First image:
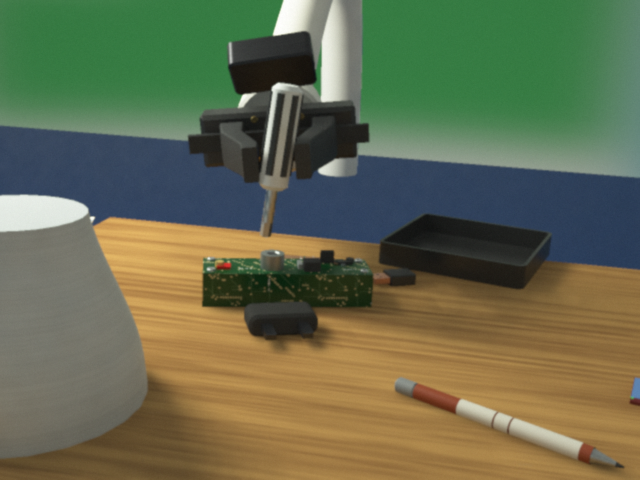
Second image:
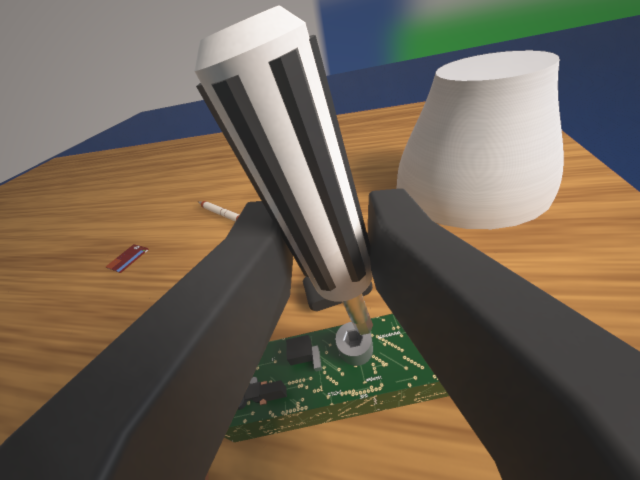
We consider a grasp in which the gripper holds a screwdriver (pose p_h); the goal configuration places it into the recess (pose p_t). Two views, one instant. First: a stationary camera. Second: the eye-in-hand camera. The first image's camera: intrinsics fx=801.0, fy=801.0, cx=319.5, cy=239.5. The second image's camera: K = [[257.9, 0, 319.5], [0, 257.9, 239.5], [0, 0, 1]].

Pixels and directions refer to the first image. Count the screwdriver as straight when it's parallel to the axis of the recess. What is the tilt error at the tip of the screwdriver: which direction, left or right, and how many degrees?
Left, 6°
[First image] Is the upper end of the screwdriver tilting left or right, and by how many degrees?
Right, 6 degrees
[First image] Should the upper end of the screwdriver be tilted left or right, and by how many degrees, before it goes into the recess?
Left, 6 degrees
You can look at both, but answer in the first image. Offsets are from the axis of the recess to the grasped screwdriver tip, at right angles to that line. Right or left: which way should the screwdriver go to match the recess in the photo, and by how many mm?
Right, 5.3 mm
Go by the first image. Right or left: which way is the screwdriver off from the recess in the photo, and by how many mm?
Left, 5.3 mm
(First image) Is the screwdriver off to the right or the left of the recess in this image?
The left
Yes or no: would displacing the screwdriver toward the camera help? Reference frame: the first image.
Yes
